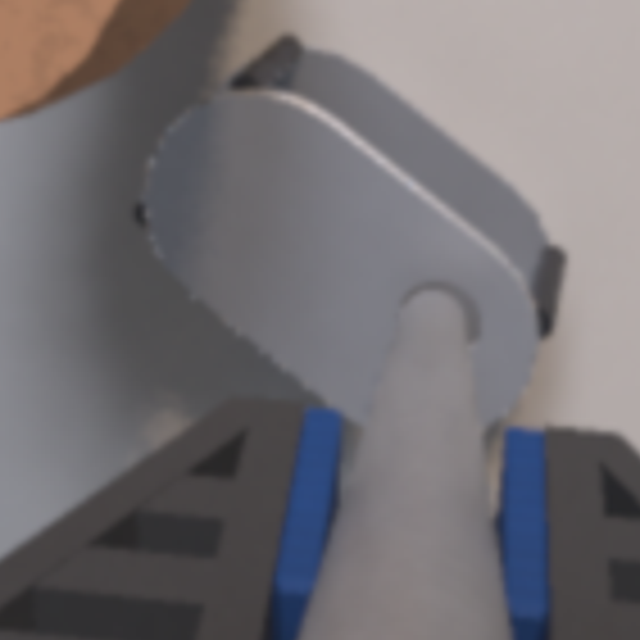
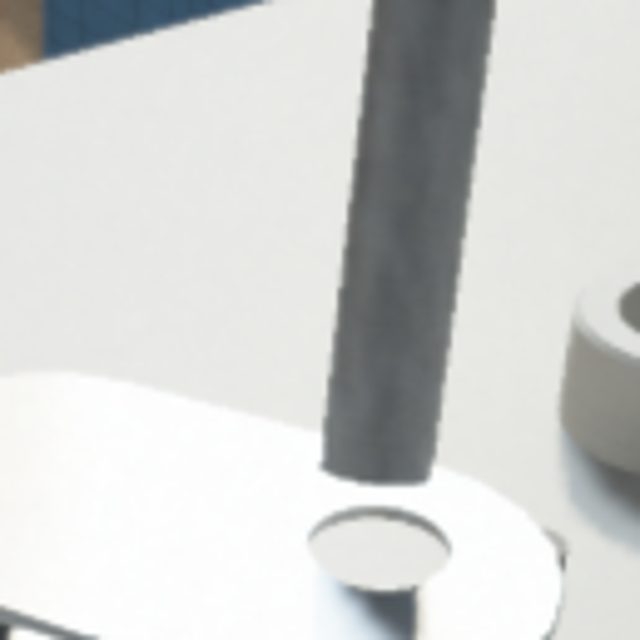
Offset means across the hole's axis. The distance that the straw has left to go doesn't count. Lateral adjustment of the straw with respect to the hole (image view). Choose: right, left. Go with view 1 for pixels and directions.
Right
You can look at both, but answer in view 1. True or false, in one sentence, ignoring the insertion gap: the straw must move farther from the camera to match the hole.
True, it must move farther from the camera.
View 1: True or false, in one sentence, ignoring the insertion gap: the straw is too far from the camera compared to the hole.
False, it is not too far from the camera.
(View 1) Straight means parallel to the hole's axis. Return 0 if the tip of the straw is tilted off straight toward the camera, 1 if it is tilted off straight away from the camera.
1
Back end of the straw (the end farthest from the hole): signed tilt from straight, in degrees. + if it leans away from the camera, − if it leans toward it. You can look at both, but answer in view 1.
-19°
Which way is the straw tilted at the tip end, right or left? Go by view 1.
Left
